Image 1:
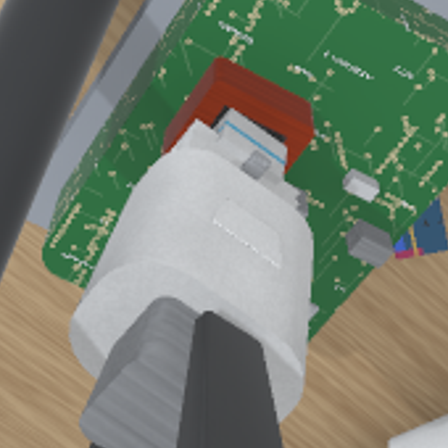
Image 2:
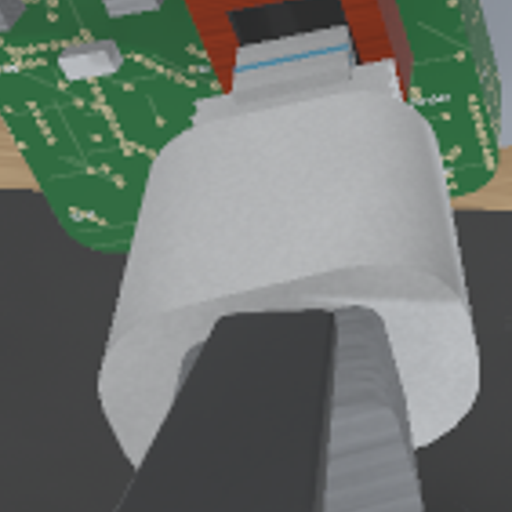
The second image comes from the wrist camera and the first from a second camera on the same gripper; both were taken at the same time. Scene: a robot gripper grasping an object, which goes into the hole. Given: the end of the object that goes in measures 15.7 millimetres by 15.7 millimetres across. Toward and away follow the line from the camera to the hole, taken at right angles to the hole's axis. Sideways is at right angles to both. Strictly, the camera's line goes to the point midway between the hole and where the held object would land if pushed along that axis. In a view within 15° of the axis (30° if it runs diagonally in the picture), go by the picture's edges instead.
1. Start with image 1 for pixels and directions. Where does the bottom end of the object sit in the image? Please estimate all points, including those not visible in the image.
(239, 149)
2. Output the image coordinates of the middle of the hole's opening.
(237, 147)
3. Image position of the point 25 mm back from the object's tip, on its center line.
(221, 220)
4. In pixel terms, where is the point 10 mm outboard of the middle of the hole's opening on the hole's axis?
(237, 176)
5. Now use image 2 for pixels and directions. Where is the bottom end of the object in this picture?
(305, 77)
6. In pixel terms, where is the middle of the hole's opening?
(299, 48)
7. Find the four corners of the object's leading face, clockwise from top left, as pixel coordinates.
(241, 46), (344, 25), (365, 107), (267, 128)
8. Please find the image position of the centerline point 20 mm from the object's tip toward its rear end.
(303, 158)
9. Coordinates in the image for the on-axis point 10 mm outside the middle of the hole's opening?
(286, 87)
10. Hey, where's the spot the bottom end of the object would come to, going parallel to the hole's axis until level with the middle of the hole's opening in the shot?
(310, 61)
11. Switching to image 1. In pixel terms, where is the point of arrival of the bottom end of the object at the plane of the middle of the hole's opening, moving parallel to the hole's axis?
(239, 137)
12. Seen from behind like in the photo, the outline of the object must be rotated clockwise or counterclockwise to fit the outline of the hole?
counterclockwise
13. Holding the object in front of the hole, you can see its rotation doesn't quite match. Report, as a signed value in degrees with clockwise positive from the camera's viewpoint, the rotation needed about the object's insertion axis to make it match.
-4 degrees
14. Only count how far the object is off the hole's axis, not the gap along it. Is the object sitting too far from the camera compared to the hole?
No
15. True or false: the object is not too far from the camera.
True
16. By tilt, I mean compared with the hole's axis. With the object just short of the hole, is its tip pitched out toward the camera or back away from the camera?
Back away from the camera
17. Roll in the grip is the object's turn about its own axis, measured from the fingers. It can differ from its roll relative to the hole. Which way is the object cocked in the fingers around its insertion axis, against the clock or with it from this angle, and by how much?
Against the clock, 5°
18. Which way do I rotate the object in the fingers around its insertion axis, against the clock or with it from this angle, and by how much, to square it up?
With the clock, 5°
